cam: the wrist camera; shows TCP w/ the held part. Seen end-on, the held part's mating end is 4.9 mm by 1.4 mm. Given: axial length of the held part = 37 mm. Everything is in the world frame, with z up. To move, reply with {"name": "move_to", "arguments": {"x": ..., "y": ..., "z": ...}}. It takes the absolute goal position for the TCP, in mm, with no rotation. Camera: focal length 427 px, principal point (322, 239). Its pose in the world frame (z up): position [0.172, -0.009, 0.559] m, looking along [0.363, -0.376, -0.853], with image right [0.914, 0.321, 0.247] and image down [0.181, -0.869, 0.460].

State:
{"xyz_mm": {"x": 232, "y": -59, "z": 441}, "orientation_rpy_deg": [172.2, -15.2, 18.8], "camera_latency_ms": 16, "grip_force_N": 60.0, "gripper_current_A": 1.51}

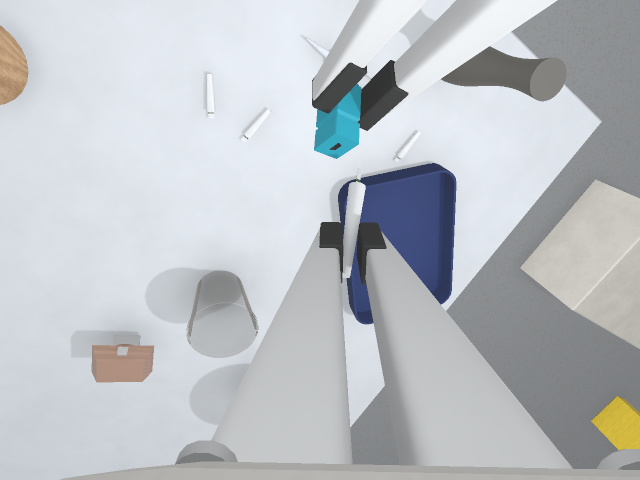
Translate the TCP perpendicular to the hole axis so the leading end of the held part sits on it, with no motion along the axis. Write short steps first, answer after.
Now at {"x": 232, "y": -59, "z": 441}
Move by {"x": -10, "y": 1, "z": 1}
x: 232 - 10 = 222
y: -59 + 1 = -58
z: 441 + 1 = 442
So: {"name": "move_to", "arguments": {"x": 222, "y": -58, "z": 442}}
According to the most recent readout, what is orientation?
[172.2, -15.2, 18.8]
